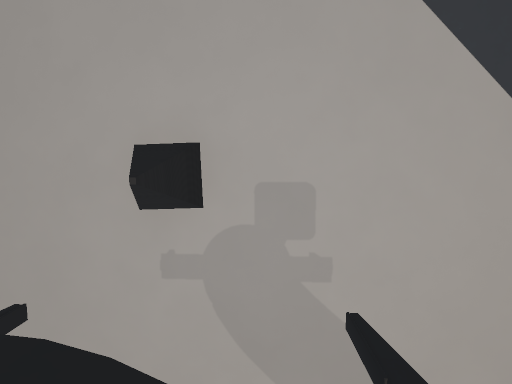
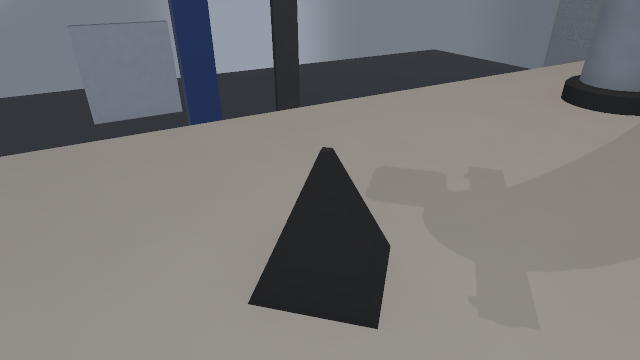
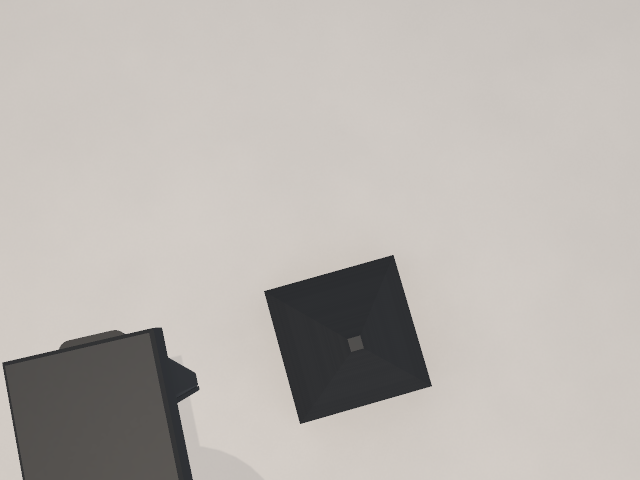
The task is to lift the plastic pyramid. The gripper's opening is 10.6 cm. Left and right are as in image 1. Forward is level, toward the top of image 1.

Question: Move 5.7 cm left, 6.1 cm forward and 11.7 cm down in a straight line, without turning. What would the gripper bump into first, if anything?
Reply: Nothing
